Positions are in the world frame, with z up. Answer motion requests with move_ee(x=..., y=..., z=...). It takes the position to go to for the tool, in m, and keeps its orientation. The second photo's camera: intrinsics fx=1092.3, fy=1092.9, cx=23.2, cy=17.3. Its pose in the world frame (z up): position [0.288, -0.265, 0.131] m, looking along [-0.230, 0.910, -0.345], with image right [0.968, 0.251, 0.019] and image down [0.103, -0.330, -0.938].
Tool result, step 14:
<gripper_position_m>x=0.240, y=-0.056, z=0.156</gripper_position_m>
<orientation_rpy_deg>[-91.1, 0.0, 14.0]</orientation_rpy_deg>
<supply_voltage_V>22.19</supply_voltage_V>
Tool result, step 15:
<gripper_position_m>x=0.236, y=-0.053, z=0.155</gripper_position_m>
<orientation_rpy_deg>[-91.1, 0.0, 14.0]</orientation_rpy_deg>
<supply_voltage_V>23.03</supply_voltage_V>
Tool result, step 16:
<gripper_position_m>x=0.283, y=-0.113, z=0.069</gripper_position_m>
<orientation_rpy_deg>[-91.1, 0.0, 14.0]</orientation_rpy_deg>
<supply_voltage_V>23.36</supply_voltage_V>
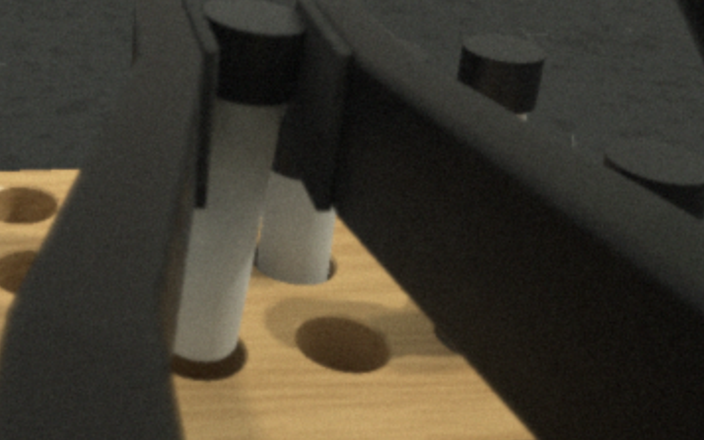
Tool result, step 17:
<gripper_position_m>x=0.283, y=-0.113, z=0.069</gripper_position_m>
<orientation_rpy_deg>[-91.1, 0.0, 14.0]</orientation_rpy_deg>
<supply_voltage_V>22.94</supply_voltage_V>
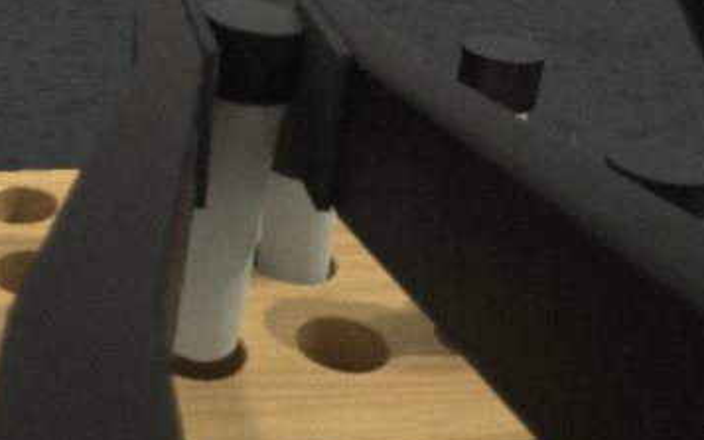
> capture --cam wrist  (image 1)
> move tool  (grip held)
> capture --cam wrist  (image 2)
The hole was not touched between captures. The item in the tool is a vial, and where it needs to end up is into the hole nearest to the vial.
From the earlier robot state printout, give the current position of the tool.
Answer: x=0.283, y=-0.113, z=0.069
